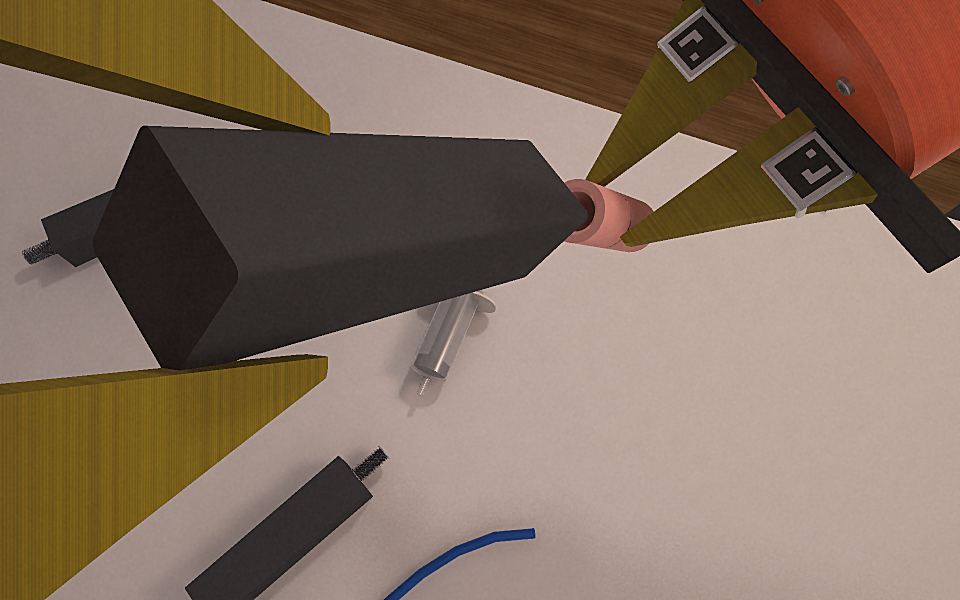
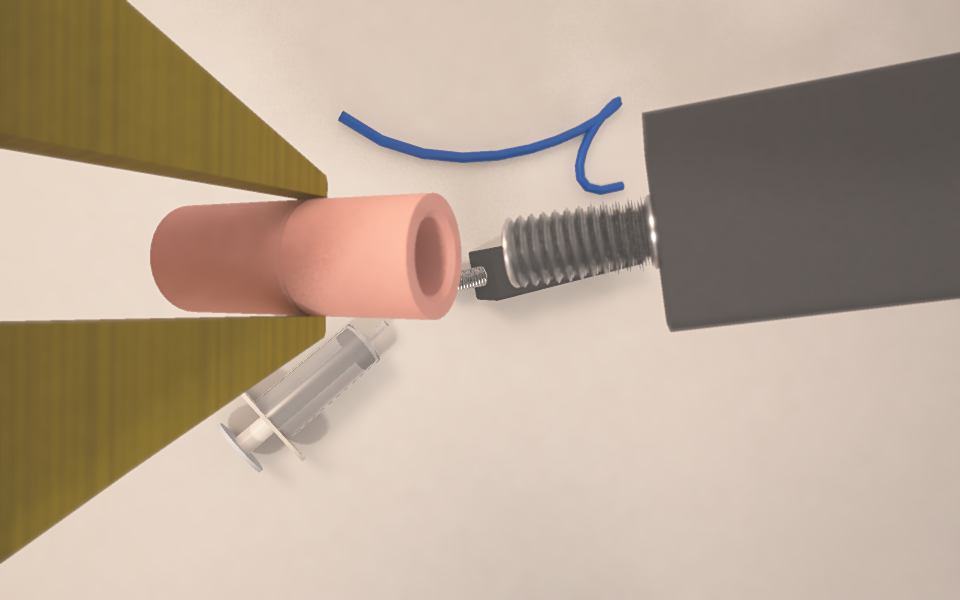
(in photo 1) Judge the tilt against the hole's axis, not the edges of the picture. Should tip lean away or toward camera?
toward
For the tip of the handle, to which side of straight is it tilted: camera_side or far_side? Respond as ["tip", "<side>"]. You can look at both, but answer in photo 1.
["tip", "far_side"]
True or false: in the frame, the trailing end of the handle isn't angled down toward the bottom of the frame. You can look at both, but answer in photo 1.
False
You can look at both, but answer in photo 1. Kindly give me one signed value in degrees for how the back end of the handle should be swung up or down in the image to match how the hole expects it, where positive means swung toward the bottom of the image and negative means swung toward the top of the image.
-9.6°
